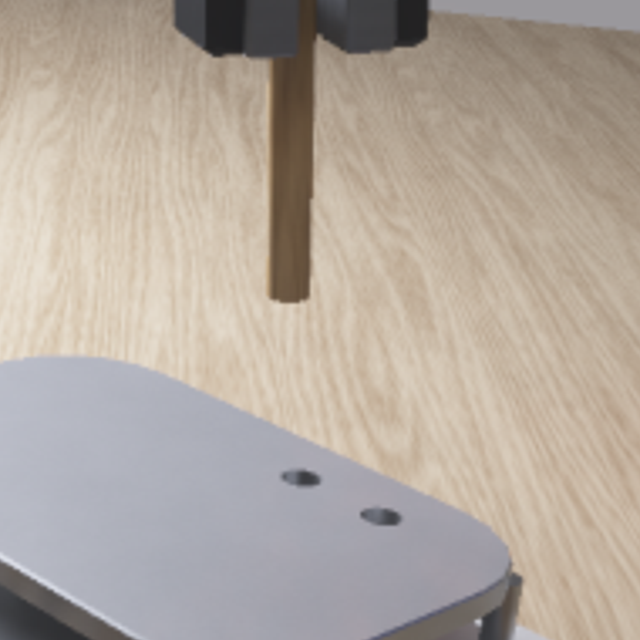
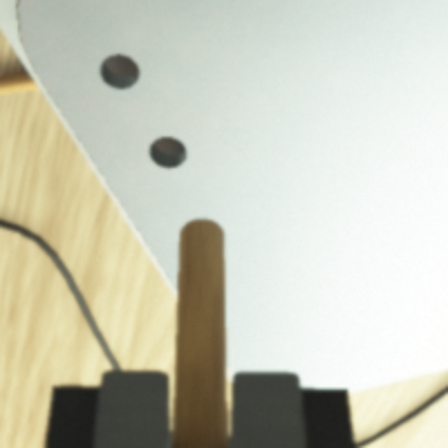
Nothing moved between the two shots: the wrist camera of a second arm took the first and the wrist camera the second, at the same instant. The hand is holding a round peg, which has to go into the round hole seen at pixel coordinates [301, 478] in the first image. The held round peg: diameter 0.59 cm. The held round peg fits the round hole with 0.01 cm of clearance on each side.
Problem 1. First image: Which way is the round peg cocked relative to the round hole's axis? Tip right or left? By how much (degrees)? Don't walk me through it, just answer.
right, 5°

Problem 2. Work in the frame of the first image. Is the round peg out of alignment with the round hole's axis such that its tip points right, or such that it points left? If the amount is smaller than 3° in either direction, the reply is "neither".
right

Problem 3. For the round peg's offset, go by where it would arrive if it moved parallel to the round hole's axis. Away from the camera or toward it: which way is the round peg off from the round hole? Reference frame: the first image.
toward

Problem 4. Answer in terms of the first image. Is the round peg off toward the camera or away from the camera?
toward the camera

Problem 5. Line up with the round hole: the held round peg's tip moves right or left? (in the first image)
right
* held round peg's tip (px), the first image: x=288, y=295
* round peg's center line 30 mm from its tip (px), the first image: x=291, y=71
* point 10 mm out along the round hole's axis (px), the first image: x=308, y=415
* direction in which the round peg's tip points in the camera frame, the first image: [-0.03, 0.89, 0.45]
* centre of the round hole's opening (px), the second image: x=168, y=152
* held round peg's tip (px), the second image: x=202, y=236
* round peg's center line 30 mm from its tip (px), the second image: x=200, y=412
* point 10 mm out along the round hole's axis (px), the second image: x=159, y=189
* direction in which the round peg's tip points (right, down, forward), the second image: [0.00, -0.75, 0.66]
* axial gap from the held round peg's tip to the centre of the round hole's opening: 31.0 mm
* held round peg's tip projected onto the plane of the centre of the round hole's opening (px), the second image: x=222, y=110
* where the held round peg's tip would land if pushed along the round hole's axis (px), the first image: x=266, y=504

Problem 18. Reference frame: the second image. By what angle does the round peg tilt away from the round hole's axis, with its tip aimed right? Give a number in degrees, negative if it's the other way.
-5

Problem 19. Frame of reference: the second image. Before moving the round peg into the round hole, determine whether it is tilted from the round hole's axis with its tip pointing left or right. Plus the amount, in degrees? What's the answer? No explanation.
left, 5°
